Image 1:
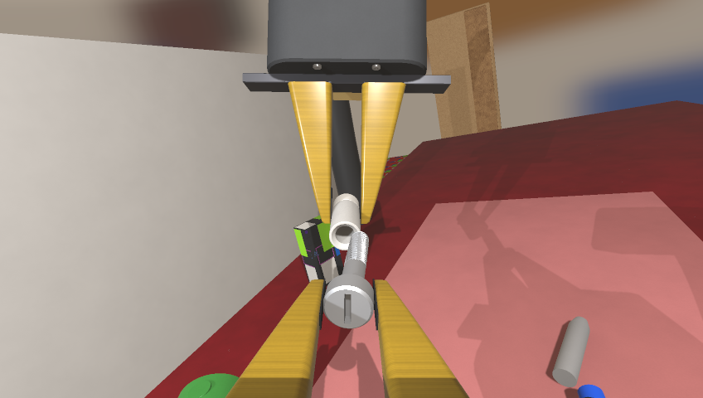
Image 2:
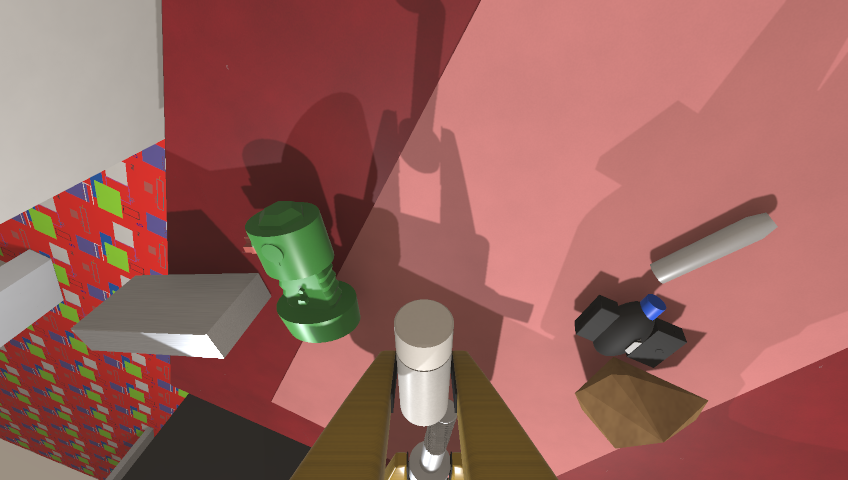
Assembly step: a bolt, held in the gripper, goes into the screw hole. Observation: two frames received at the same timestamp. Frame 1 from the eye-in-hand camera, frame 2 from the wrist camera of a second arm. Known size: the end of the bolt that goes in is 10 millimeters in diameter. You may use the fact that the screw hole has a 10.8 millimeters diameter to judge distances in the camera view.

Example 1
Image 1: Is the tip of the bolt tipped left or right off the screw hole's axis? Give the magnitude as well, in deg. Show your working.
Tip at (359, 239)
50 mm back along its center line: (349, 296)
If it were straight, that would be at (363, 297)
The difference has a component of 13.3 px left
At about 2.59 px/mm, that's 13.3 / 2.59 = 5.1 mm
Its back end leans asin(5.1 / 50) = 6° that way, so its tip points right
Answer: right, 6 deg
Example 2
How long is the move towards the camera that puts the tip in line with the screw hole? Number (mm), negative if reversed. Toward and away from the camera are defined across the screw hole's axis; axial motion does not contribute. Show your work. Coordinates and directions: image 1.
Image 1: tip at (359, 239), screw hole at (345, 236)
Image 2: tip at (444, 409), screw hole at (424, 402)
Let g be the gap along the axis, d the offset away from image 1's camera, and s the offset to the right in image 1
s ≈ 7.8 mm
In image 1 it looks 1.2 mm out along the axis: 0.44 g + 0.9 d - 0.04 s = 1.2
In image 2 it looks 2.4 mm out along the axis: 0.46 g - 0.89 d + 0.02 s = 2.4
Solving: g = 4.2 mm, d = -0.4 mm
Answer: -0.4
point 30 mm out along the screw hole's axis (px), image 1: (344, 265)
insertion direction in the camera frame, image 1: [0.00, -0.33, 0.94]
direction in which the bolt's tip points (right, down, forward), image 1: [0.10, -0.33, 0.94]
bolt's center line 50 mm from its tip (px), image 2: (429, 463)
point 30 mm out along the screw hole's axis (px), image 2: (424, 438)
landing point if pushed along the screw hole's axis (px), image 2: (445, 404)
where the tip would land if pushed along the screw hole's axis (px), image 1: (359, 235)
